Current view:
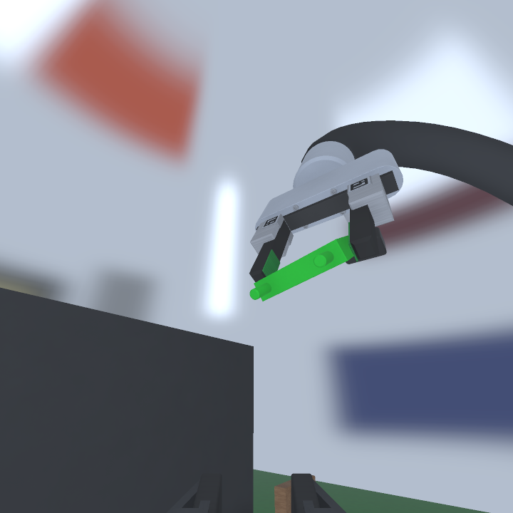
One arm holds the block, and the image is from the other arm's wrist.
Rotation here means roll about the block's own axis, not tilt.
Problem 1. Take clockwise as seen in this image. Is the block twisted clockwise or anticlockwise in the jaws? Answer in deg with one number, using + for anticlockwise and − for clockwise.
10
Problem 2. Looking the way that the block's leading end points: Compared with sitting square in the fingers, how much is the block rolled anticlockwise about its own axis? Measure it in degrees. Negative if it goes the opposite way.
-10
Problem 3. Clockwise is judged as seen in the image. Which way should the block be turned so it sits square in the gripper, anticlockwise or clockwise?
clockwise
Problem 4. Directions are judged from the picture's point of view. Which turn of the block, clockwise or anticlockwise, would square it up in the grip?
clockwise
